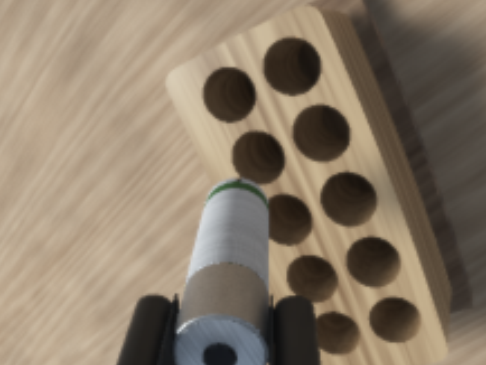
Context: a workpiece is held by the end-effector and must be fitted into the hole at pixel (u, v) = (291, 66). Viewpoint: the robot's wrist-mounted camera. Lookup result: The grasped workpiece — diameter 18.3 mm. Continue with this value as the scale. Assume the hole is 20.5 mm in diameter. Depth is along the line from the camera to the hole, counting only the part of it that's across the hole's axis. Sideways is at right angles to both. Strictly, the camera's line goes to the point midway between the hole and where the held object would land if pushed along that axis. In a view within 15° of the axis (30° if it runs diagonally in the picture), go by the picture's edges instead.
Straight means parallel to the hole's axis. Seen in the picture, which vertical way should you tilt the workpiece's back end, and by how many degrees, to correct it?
Up, 14.0°

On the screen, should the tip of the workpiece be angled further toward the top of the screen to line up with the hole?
No

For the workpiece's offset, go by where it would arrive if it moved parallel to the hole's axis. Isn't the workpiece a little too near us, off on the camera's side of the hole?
No

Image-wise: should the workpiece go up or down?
Up

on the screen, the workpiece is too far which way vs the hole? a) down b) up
a

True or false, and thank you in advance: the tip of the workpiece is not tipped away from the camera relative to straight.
False

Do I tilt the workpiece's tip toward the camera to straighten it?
Yes.

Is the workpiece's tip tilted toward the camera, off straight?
No.
